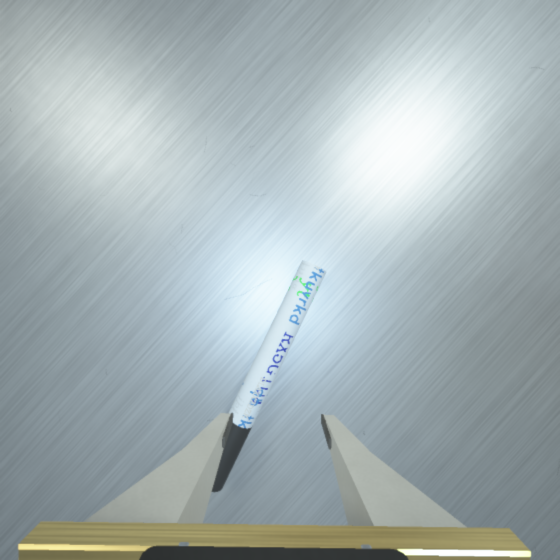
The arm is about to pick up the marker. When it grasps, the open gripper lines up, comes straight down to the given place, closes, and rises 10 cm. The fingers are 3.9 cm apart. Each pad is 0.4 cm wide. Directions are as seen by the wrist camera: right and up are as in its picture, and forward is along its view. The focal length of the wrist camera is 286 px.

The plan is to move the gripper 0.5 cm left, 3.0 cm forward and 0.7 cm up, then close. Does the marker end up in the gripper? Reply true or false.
false

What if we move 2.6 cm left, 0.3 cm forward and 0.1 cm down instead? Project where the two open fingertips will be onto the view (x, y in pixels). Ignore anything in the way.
[178, 415] and [263, 416]

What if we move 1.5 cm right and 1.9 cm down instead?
[267, 460] and [355, 461]
